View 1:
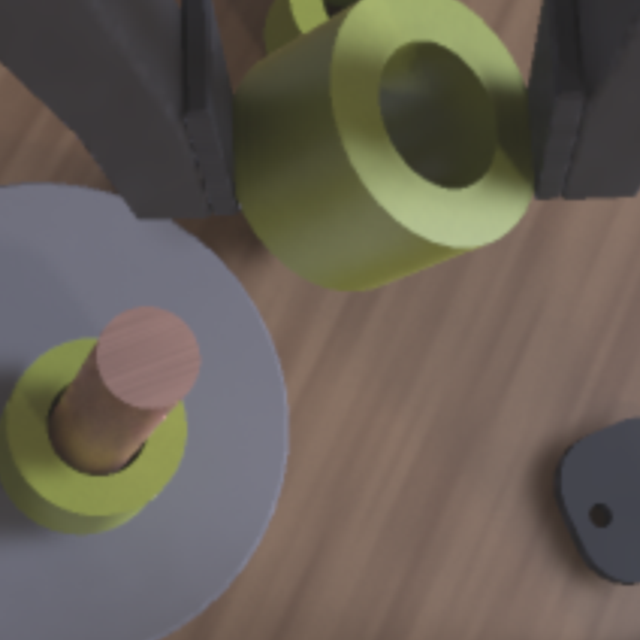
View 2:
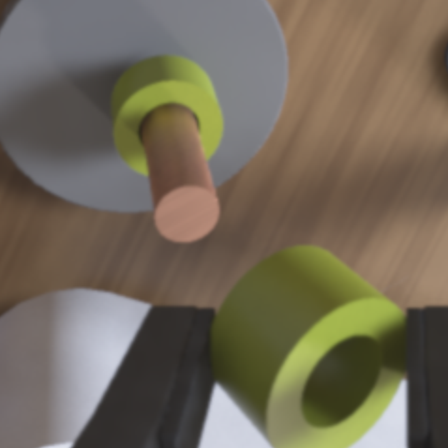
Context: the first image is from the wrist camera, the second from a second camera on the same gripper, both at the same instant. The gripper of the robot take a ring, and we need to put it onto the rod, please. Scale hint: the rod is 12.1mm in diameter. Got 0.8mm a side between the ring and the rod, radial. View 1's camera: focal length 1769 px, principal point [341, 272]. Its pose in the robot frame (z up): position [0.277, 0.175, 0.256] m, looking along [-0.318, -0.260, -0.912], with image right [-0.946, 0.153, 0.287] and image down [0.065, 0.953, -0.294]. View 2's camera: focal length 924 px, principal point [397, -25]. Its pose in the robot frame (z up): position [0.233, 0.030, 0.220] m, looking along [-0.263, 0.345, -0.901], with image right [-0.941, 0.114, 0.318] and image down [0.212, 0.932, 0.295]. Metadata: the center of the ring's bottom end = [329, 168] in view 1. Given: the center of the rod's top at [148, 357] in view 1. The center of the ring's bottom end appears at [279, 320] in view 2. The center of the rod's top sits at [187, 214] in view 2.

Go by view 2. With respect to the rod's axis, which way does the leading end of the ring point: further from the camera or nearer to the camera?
nearer

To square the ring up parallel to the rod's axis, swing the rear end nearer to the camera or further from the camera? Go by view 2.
nearer

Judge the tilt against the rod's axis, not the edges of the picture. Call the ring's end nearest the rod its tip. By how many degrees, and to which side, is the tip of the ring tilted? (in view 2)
21° to the left

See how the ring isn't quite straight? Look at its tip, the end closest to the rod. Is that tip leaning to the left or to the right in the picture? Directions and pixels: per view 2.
Left

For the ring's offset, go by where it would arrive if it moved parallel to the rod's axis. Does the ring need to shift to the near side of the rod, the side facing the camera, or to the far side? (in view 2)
far

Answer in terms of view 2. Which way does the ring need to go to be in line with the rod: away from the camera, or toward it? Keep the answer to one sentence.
It needs to go away from the camera.
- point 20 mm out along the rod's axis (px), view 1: [184, 308]
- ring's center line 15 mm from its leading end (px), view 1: [432, 117]
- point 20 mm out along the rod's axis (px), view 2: [200, 275]
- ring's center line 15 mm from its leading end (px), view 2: [338, 377]
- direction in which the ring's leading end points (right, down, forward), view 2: [-0.64, -0.24, 0.73]
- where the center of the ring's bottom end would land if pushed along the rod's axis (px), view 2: [232, 173]
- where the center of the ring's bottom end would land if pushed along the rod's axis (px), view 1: [223, 300]
